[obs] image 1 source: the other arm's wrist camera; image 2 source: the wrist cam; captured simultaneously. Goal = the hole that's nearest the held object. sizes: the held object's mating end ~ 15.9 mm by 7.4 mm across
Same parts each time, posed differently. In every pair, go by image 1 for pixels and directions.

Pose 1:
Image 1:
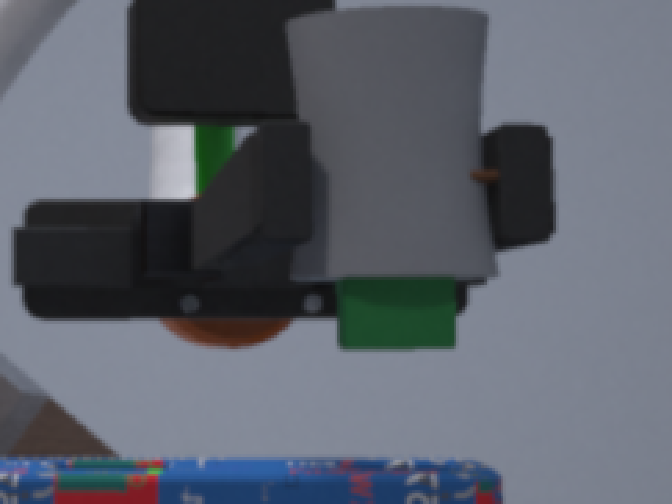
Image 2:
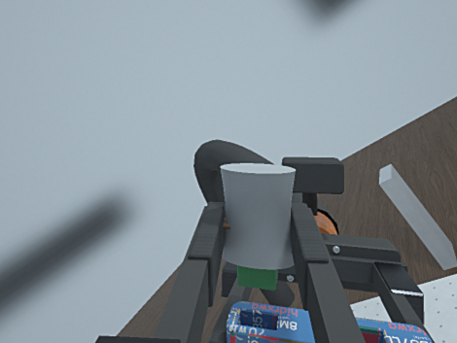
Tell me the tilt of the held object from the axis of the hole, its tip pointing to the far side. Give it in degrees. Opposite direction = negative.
0
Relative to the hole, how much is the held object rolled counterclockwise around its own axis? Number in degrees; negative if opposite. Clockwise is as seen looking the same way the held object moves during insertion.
0
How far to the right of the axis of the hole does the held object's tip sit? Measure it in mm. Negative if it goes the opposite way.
0.0
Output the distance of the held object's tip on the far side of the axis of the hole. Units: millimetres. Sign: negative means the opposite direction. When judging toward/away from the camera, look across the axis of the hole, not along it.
0.1
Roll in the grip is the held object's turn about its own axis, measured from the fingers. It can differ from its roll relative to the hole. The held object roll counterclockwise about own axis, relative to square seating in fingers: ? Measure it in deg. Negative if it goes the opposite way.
-8
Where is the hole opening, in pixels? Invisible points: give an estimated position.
[399, 464]
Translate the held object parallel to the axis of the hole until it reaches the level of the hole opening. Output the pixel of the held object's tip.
[399, 464]

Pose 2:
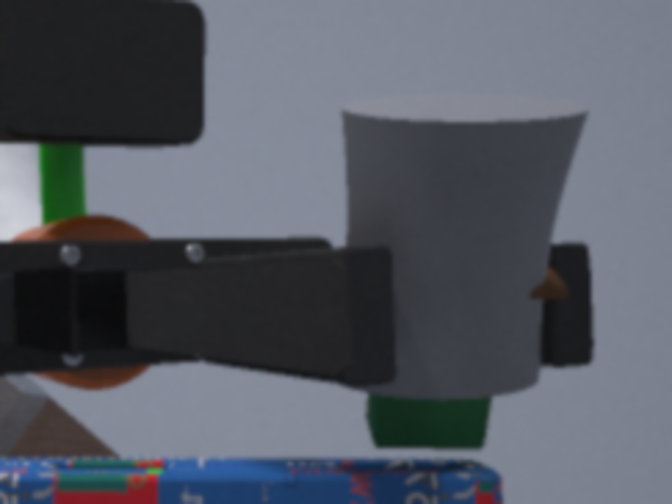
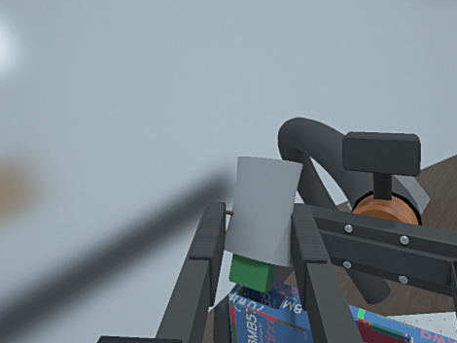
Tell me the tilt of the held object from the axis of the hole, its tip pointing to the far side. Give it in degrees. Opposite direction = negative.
29
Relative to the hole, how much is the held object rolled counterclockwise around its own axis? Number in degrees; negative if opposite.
0
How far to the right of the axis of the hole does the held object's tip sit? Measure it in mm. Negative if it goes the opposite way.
3.5
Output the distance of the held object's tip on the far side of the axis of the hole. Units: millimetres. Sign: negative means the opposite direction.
3.2
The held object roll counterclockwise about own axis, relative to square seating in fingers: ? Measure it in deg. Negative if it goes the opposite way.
-25
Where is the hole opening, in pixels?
[399, 464]
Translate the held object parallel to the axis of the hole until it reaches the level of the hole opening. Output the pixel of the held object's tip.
[423, 462]

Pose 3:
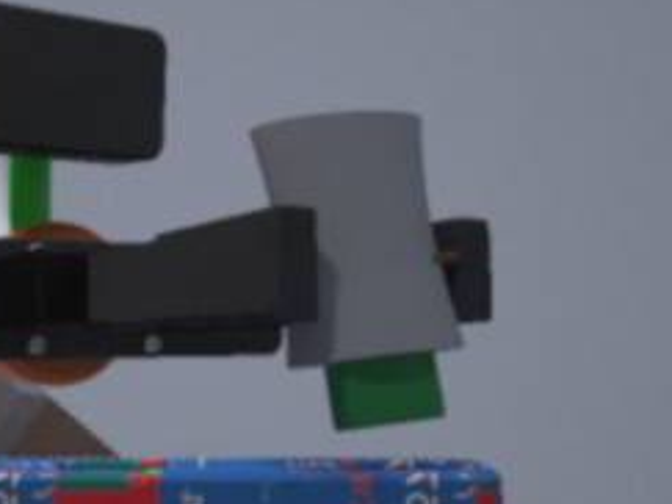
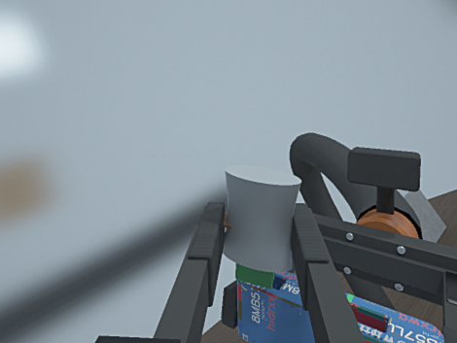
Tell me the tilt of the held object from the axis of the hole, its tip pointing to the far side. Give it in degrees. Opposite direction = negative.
-4
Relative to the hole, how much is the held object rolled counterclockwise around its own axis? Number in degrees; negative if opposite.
16
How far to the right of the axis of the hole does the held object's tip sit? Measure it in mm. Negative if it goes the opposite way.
-1.2
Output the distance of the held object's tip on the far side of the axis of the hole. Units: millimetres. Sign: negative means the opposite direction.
9.1
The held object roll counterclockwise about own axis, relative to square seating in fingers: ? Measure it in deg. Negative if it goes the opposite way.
-14
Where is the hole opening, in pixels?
[399, 464]
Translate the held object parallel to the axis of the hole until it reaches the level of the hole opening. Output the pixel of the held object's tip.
[390, 456]

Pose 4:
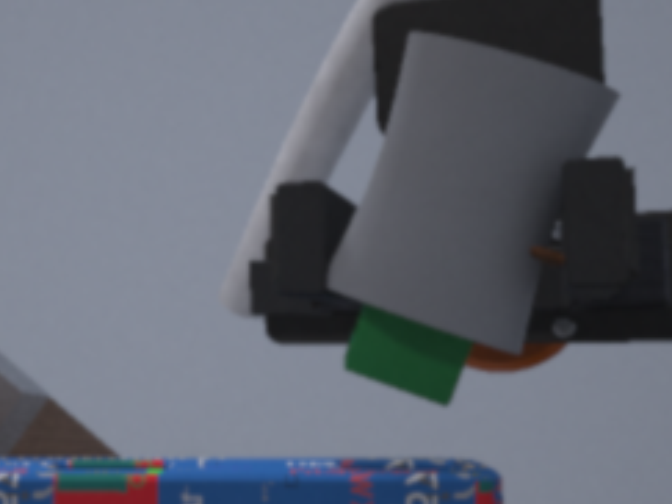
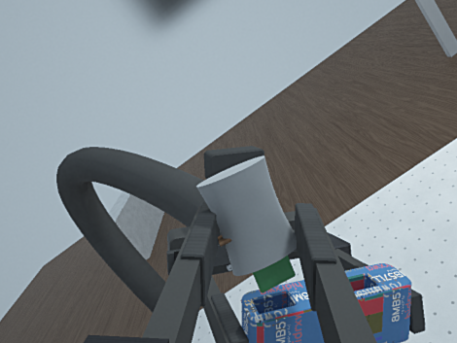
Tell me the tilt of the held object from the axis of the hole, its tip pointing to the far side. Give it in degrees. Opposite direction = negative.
6
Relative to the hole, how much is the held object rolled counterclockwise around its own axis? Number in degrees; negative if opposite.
-6
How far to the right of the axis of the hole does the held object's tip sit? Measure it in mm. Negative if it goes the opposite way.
-0.5
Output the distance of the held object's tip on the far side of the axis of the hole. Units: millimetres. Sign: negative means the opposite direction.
2.5
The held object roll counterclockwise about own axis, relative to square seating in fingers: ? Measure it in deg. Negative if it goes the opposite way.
13
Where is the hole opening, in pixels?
[399, 464]
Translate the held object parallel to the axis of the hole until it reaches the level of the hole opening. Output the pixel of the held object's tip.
[395, 462]

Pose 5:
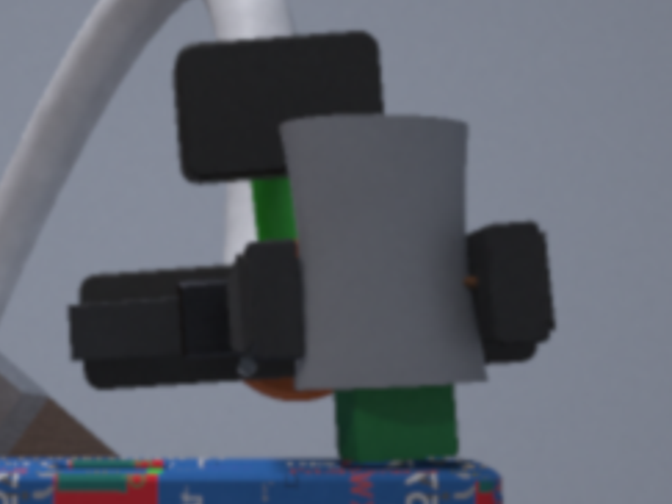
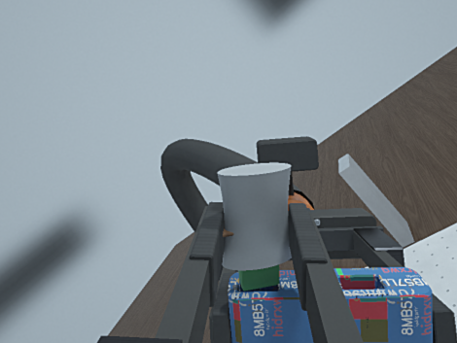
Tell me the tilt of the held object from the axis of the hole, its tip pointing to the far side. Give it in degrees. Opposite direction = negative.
-1
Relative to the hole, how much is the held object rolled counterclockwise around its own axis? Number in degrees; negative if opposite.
16
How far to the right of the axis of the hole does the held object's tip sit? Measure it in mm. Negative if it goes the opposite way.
-0.2
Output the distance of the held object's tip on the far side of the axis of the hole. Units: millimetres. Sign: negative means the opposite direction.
0.1
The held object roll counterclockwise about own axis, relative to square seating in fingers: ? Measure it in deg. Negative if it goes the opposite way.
16
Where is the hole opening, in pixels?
[399, 464]
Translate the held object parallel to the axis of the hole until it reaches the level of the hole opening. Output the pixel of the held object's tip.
[397, 464]

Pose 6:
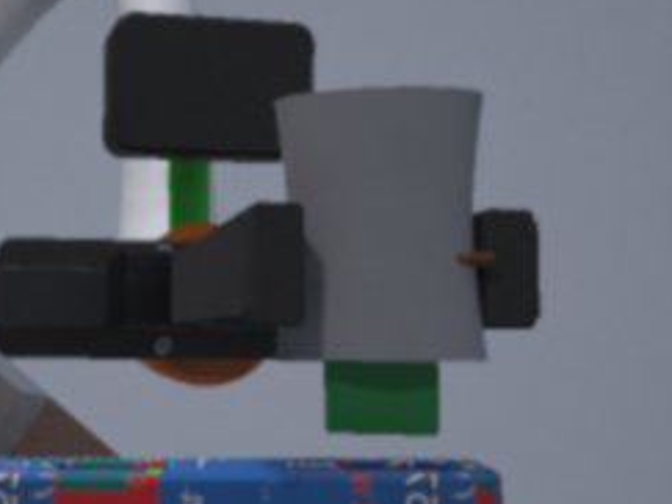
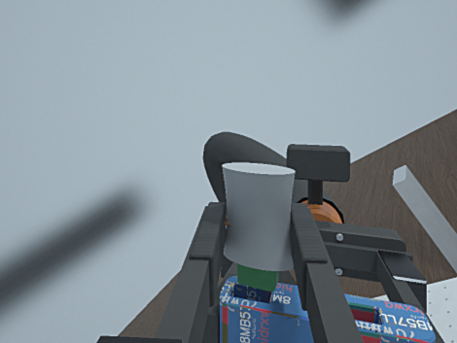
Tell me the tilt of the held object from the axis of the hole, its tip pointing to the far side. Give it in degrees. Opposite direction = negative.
0
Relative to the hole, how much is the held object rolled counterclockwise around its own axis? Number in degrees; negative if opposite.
-7
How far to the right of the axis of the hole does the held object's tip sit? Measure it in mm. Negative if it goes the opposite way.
-2.6
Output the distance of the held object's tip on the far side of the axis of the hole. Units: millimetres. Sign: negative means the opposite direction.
-0.8
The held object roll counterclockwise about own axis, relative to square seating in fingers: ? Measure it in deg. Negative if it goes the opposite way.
-17
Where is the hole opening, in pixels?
[399, 464]
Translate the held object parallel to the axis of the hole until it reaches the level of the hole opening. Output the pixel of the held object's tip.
[381, 464]
